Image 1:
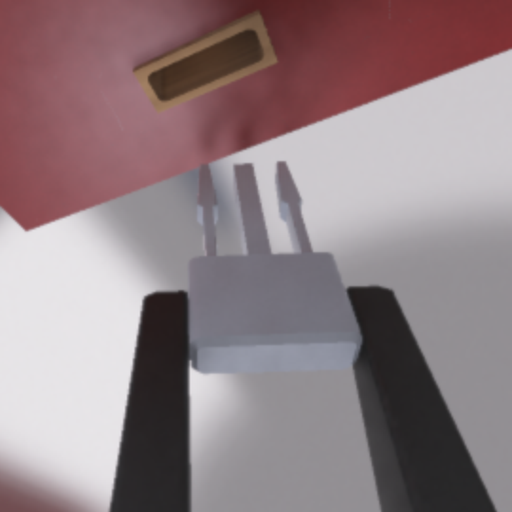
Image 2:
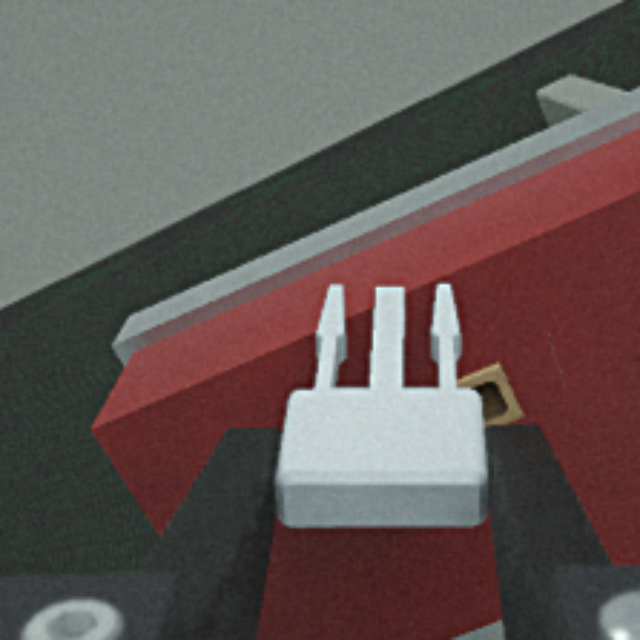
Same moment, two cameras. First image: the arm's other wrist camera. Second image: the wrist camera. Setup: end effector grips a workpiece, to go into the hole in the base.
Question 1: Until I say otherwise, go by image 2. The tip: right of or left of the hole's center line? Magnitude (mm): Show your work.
Tip at (390, 299), hole at (441, 421)
Gap along the axis ≈ 3.4 mm
Pushed straight in, it lands at (390, 291)
Its miss has a component of 44.4 px left
Scale that way ≈ 6.7 px/mm
Offset = 44.4 / 6.7 = 6.6 mm
=> left, 6.6 mm
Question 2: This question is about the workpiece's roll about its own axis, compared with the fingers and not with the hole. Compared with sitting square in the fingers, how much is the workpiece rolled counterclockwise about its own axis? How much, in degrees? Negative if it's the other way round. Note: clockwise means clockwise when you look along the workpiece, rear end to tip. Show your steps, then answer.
Across its tip, its midline runs from (330, 300) to (450, 299)
Square in the fingers, that would run from (330, 300) to (450, 299)
So it's rolled about 0°
=> 0
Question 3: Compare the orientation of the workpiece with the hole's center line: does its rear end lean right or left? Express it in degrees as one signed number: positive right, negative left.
-1
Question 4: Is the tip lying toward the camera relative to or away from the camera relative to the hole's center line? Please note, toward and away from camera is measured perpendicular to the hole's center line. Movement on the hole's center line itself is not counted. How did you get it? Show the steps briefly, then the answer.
Image 2: tip at (390, 299), hole at (441, 421)
Image 1: tip at (242, 172), hole at (204, 67)
Let g be the gap along the axis, d the offset away from image 2's camera, and s the offset to the right in image 2
s ≈ -6.6 mm
In image 2 it looks -17.8 mm out along the axis: 0.44 g + 0.9 d + 0.04 s = -17.8
In image 1 it looks 20.2 mm out along the axis: 0.49 g - 0.87 d = 20.2
Solving: g = 3.5 mm, d = -21.2 mm
=> toward
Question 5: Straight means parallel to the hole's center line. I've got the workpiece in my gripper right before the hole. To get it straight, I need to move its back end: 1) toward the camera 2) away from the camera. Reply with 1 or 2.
1
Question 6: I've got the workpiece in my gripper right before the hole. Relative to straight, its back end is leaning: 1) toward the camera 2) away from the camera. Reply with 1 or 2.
2
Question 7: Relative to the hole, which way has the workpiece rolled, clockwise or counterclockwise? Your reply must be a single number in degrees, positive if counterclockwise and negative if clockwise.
-24
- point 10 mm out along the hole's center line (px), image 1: (206, 99)
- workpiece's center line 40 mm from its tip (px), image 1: (268, 320)
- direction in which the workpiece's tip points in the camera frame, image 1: [-0.02, -0.67, 0.75]
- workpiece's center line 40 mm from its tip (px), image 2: (383, 467)
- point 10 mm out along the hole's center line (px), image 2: (443, 451)
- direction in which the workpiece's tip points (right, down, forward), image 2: [-0.01, -0.53, 0.85]
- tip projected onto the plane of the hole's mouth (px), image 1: (241, 161)
